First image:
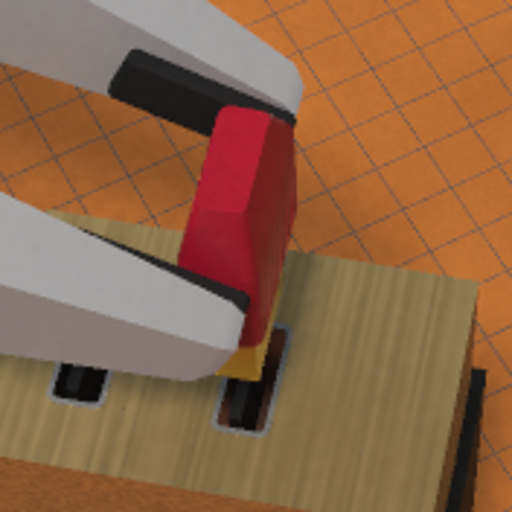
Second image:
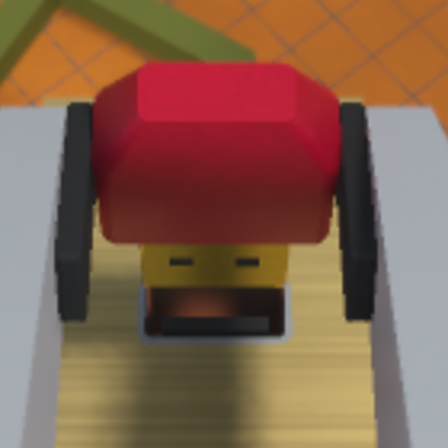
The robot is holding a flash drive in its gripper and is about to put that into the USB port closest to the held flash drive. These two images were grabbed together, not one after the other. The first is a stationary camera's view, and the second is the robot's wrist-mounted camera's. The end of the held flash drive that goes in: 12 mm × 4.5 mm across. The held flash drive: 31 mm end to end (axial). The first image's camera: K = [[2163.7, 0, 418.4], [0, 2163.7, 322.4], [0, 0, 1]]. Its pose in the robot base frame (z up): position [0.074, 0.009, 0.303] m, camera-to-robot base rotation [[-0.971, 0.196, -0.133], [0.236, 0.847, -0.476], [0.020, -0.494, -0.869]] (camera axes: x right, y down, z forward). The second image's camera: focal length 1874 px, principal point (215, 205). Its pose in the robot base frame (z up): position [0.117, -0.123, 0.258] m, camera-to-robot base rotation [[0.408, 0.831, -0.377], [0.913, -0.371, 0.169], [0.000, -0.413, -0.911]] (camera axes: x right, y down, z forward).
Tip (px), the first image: (249, 327)
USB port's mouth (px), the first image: (252, 377)
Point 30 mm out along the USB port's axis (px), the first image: (237, 224)
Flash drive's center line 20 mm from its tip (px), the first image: (239, 222)
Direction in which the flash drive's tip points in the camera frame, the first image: [-0.02, 0.49, 0.87]
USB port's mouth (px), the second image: (215, 311)
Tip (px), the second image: (214, 263)
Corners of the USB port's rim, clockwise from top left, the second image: (145, 285), (284, 285), (285, 337), (144, 337)
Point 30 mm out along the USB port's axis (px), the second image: (214, 165)
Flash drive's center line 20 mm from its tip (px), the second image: (215, 159)
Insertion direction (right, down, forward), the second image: [0.00, 0.41, 0.91]
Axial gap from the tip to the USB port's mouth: 10.5 mm
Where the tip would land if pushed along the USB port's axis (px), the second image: (214, 308)
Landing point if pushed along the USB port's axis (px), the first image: (254, 377)
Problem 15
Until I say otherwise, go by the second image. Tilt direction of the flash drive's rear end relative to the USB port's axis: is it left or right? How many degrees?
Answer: 0°
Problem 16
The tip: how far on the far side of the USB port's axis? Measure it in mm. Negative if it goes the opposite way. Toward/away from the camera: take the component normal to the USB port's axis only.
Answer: 0.2
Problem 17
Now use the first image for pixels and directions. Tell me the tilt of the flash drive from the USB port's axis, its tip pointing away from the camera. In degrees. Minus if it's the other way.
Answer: 0
